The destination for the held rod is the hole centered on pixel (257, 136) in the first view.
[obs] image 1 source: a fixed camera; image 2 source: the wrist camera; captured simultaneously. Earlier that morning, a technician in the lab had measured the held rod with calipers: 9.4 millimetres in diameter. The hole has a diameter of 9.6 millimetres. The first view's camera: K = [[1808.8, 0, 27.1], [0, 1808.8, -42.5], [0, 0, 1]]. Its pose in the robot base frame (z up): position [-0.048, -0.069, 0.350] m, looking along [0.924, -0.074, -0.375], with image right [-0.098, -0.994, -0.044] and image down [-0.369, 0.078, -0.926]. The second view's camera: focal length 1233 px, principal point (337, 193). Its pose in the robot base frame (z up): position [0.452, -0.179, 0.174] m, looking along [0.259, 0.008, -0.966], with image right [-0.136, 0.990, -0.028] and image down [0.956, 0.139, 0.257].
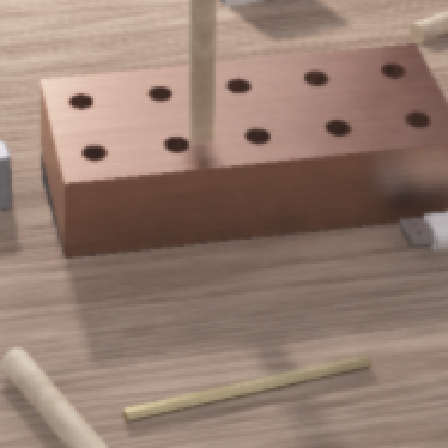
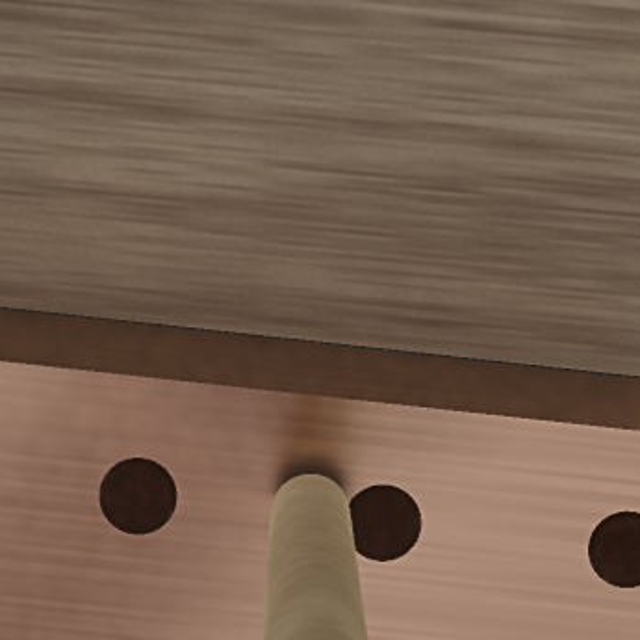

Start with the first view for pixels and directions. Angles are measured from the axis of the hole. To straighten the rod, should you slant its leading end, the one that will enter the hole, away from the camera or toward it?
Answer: toward
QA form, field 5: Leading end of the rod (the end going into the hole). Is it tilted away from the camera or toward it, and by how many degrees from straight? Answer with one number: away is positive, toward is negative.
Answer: 1.7°
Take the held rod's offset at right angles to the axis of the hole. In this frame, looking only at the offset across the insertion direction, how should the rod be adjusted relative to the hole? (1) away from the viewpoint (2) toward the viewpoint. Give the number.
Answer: 1
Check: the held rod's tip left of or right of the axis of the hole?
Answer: left
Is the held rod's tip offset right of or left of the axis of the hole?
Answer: left
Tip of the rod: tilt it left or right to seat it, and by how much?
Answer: Left by 1.7°
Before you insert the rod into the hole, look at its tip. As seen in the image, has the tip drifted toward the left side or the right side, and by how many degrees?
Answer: The right side, 1.7 degrees
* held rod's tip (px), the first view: (202, 135)
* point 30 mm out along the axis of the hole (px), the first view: (262, 70)
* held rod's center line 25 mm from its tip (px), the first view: (202, 82)
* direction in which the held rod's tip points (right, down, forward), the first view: [0.05, 0.82, 0.57]
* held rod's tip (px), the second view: (310, 513)
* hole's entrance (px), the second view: (138, 496)
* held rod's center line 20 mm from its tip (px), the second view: (312, 571)
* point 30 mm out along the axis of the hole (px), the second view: (87, 588)
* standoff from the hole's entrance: 4 mm
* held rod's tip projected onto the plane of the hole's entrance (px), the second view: (311, 502)
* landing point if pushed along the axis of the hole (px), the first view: (201, 144)
